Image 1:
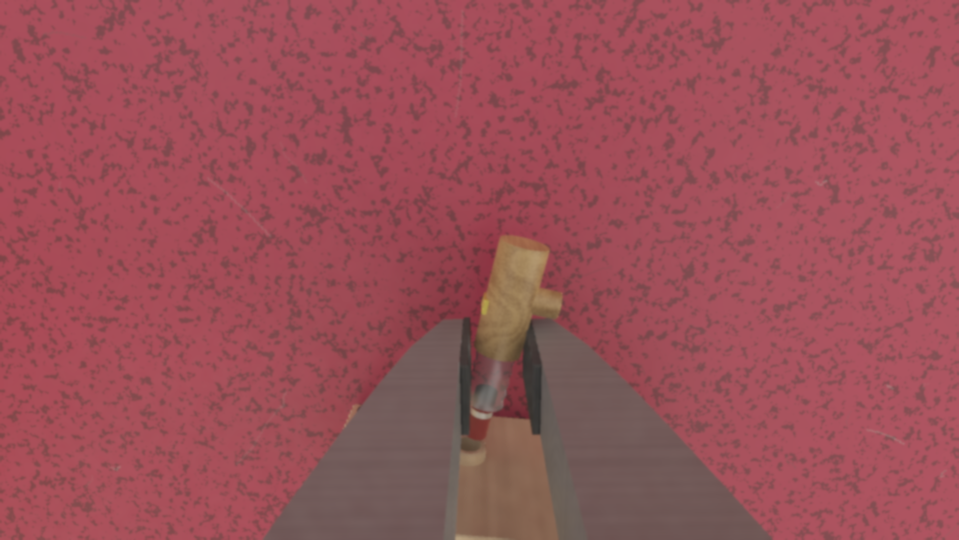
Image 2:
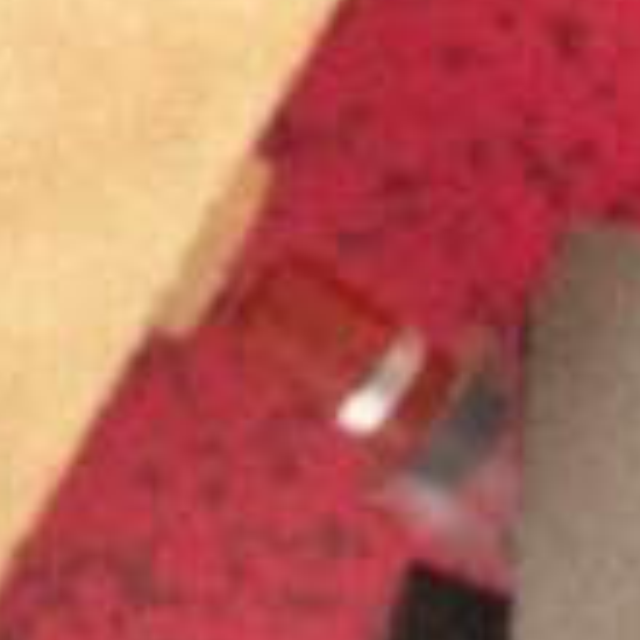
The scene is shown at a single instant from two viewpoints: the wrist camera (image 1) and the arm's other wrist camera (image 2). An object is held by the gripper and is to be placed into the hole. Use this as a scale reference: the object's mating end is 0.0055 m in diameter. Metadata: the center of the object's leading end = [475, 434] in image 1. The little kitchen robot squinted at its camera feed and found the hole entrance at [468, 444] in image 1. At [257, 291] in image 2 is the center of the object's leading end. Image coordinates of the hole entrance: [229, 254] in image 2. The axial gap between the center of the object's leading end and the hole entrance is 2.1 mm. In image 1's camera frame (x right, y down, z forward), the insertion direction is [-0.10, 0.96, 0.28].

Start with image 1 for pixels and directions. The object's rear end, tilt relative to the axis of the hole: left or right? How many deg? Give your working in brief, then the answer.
Tip at [475, 434]
30 mm back along its center line: [503, 323]
If it were straight, that would be at [487, 321]
The difference has a component of 16.6 px right
At about 4.3 px/mm, that's 16.6 / 4.3 = 3.9 mm
Its rear end leans asin(3.9 / 30) = 7° that way, so its tip points left
Final answer: right, 7°
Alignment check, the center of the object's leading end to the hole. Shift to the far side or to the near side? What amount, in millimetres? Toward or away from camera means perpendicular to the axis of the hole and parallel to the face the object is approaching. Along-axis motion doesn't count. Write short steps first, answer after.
Image 1: tip at [475, 434], hole at [468, 444]
Image 2: tip at [257, 291], hole at [229, 254]
Let g be the gap along the axis, d the offset away from image 1's camera, and s the offset to the right in image 1
s ≈ 1.3 mm
In image 1 it looks 2.5 mm out along the axis: 0.83 g + 0.55 d = 2.5
In image 2 it looks 1.9 mm out along the axis: 1.0 g - 0.07 d - 0.02 s = 1.9
Solving: g = 2.0 mm, d = 1.5 mm
Final answer: near side, 1.5 mm
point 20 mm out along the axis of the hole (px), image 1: [476, 370]
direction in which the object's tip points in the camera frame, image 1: [-0.22, 0.94, 0.27]
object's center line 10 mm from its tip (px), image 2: [432, 416]
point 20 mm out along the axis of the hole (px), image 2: [612, 463]
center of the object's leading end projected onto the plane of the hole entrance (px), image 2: [218, 269]
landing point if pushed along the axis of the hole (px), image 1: [474, 441]
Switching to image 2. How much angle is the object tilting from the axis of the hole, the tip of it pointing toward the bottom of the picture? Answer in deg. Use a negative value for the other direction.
-7
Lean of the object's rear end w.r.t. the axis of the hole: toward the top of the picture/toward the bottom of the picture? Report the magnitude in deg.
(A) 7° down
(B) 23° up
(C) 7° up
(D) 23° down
A
